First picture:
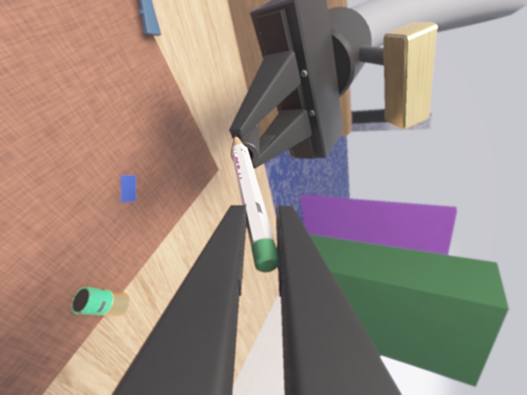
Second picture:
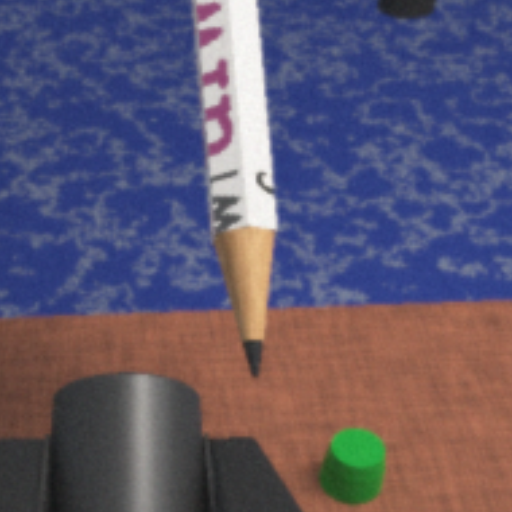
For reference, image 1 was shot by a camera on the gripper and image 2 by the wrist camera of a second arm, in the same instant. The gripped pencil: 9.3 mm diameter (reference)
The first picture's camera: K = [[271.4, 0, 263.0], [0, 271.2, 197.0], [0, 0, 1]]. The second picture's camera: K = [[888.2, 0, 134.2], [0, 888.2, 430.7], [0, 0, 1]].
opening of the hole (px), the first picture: (244, 155)
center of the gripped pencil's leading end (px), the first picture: (235, 135)
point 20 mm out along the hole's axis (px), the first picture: (242, 172)
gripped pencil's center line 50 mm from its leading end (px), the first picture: (247, 183)
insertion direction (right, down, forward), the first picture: [0.01, -0.64, 0.77]
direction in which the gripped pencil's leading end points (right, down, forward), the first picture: [-0.19, -0.63, 0.75]
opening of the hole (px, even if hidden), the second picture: (126, 400)
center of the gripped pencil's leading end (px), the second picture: (255, 376)
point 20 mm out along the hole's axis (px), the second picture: (126, 261)
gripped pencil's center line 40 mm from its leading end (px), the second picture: (230, 87)
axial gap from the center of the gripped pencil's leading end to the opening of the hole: 3.1 mm
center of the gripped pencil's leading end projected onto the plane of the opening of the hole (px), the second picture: (256, 399)
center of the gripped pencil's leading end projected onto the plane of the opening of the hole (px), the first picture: (235, 133)

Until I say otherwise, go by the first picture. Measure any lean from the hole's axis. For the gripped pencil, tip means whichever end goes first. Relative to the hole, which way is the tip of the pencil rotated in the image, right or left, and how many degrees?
Left, 11.3 degrees

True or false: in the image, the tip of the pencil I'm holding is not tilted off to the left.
False

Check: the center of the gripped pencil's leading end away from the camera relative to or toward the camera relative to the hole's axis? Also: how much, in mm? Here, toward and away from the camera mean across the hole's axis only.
toward, 14.7 mm

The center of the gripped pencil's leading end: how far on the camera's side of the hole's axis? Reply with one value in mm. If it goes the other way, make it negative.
+14.7
